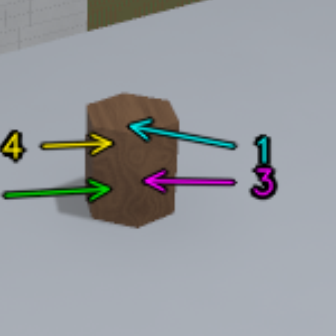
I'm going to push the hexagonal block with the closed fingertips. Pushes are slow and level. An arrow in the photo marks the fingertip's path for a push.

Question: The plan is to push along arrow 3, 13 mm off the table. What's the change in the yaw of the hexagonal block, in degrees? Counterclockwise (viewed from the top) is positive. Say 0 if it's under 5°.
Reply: -37
